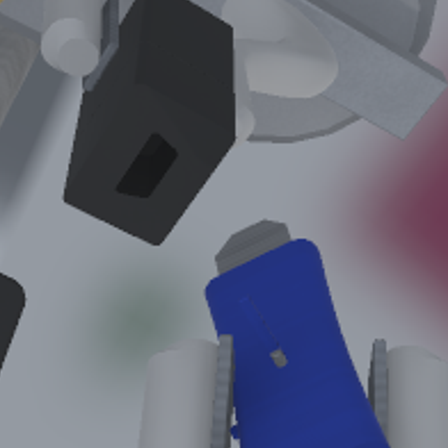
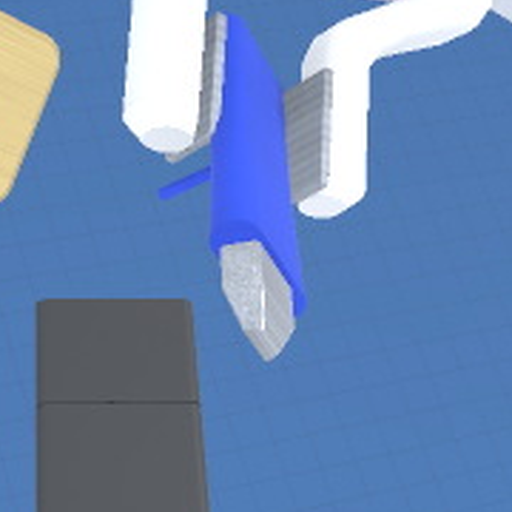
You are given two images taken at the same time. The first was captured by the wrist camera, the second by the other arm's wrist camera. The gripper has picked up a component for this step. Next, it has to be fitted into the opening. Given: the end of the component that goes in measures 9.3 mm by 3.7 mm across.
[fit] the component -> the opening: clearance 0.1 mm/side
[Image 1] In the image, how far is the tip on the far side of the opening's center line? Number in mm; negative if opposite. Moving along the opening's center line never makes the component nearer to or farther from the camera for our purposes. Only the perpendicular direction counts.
6.6

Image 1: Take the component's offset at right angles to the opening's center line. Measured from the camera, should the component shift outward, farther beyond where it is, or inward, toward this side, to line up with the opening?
Inward

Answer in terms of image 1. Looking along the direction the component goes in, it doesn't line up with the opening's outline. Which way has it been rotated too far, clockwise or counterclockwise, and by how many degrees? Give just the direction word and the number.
clockwise 32

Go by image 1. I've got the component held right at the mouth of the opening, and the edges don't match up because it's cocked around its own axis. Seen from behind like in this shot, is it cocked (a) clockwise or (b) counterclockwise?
a

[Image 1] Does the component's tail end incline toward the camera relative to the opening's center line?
Yes

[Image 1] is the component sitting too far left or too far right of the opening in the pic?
too far right

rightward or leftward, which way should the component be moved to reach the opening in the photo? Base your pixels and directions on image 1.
leftward

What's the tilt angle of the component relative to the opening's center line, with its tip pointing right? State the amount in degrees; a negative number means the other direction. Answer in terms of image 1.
-6

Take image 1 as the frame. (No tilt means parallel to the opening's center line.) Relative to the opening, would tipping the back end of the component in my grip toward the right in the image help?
No
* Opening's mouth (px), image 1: x=148, y=168
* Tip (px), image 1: x=251, y=232
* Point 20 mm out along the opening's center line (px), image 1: x=139, y=271
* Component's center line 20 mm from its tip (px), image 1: x=277, y=327
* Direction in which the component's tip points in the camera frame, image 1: [-0.23, -0.57, 0.79]
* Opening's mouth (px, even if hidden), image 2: x=112, y=368
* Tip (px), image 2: x=263, y=343
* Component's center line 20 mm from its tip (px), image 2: x=253, y=204
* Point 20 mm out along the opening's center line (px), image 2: x=105, y=204
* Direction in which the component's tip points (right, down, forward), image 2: [0.03, 0.76, -0.65]
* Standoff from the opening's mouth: 2.9 mm
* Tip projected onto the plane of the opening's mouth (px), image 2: x=266, y=368
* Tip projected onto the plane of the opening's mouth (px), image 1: x=250, y=219
